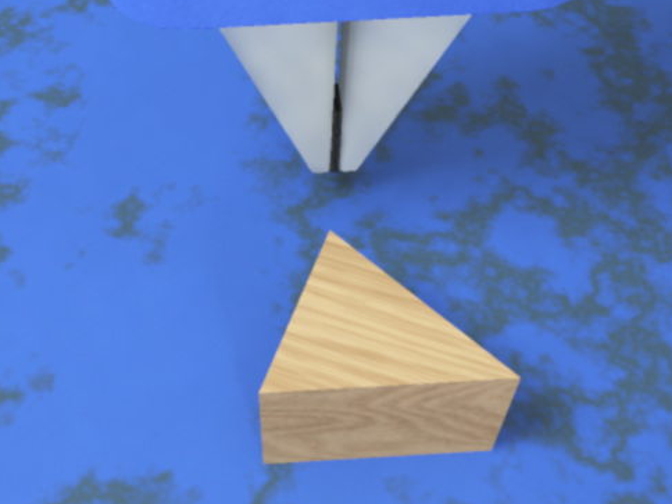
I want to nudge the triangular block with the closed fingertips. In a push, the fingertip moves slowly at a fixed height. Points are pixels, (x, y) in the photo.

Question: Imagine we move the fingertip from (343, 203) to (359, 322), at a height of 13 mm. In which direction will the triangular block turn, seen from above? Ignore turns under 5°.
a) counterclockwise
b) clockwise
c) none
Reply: a
